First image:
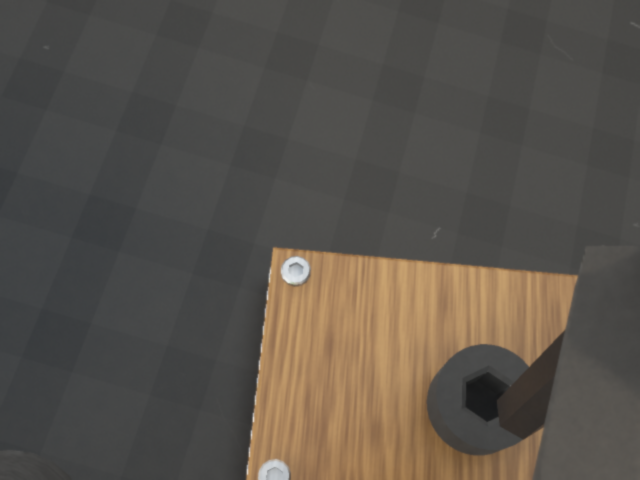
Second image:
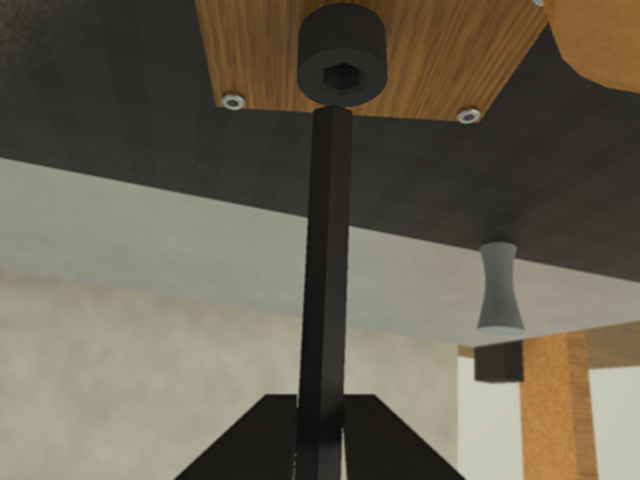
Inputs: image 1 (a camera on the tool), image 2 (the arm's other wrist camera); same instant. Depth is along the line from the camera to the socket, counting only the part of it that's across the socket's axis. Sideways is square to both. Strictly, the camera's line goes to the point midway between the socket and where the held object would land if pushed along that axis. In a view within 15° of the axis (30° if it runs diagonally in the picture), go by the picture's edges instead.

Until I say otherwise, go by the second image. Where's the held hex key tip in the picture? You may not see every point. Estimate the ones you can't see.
(332, 113)

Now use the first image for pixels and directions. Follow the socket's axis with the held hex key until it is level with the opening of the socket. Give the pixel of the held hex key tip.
(501, 423)

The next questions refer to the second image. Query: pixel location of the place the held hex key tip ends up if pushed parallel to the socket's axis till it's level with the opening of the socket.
(333, 64)

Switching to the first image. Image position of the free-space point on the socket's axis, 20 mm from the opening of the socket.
(516, 376)

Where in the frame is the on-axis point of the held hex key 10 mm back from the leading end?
(537, 398)

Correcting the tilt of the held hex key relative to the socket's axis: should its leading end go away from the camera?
Yes

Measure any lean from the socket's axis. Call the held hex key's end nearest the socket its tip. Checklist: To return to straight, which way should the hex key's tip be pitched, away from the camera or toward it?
The tip should be pitched 5° away from the camera.

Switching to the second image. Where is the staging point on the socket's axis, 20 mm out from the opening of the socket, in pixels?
(342, 160)

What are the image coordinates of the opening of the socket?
(342, 80)

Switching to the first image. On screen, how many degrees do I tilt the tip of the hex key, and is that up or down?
5°, up

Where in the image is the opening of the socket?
(488, 395)

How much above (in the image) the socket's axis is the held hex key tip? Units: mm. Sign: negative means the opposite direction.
-5.6

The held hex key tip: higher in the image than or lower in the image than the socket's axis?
Lower

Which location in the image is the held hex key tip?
(519, 414)

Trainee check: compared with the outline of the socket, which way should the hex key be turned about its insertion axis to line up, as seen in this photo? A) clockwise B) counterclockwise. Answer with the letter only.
A

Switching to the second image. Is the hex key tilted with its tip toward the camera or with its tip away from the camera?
It's tilted 7° with its tip toward the camera.

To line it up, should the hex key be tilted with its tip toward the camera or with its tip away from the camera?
Tilt it 7° with its tip away from the camera.
